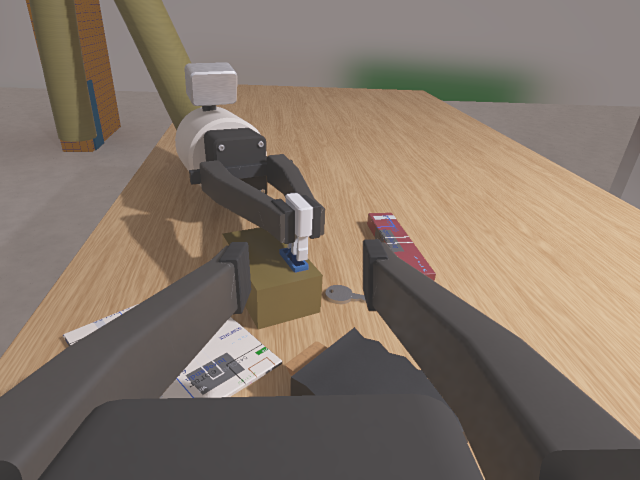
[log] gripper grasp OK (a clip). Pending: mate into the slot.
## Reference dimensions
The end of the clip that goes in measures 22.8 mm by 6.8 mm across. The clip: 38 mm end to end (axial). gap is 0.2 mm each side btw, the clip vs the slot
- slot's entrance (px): (293, 256)
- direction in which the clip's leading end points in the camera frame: [-0.05, 0.89, 0.45]

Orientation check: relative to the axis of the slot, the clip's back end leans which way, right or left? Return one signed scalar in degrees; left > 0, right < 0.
0

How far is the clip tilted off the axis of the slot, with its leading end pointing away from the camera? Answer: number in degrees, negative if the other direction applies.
-2
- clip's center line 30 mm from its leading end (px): (298, 211)
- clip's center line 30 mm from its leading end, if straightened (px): (298, 212)
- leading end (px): (297, 253)
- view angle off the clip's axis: 61°
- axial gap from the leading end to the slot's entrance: 3.5 mm

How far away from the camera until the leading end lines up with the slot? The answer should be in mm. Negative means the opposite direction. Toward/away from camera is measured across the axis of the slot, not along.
0.8
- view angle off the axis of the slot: 59°
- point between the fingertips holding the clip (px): (303, 225)
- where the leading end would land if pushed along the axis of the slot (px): (296, 257)
